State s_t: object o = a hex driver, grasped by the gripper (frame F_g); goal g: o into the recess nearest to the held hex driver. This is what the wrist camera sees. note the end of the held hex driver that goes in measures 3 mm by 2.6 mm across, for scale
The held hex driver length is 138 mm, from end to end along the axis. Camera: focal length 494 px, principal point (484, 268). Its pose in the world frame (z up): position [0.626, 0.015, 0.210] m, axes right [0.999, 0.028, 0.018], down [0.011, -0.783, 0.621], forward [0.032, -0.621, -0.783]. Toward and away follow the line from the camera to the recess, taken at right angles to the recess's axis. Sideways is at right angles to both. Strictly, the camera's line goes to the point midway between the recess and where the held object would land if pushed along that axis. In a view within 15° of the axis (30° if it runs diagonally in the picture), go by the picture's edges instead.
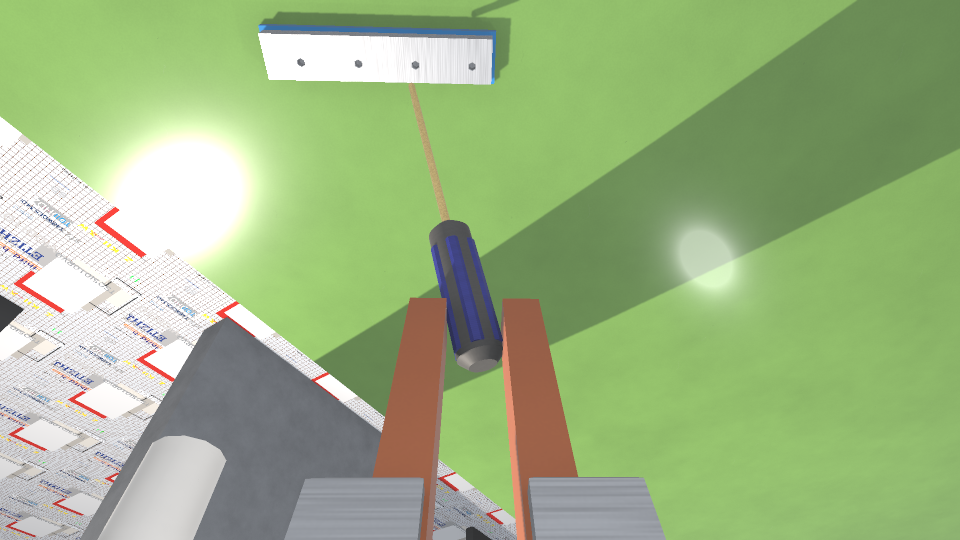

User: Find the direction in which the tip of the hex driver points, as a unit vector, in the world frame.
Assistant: [-0.23, 0.29, -0.93]

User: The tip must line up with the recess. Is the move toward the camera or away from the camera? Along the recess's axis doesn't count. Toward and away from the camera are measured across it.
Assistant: Toward

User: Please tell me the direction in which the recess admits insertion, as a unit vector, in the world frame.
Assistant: [0.00, 0.00, -1.00]

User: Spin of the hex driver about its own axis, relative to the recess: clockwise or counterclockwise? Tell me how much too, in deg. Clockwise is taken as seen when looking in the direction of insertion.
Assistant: Hard to tell from this view: probably between 18 degrees clockwise and 19 degrees counterclockwise. A closer look or another angle would help.

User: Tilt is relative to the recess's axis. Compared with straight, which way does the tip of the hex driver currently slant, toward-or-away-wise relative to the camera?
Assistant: Toward the camera

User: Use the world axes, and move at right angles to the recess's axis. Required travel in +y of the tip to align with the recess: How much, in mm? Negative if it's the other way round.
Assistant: 2.1

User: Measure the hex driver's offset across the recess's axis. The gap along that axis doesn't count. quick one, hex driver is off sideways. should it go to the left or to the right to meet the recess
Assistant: to the left

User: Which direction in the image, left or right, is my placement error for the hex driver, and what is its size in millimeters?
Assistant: Right, 0.8 mm

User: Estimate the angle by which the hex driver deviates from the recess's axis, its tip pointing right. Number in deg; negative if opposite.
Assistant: -18

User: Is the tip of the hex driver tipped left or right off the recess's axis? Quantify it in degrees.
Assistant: 18 degrees left
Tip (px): (411, 85)
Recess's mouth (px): (415, 65)
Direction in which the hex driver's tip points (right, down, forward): [-0.24, -0.81, 0.54]
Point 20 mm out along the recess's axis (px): (411, 78)
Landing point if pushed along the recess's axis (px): (415, 69)
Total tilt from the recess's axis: 22 degrees
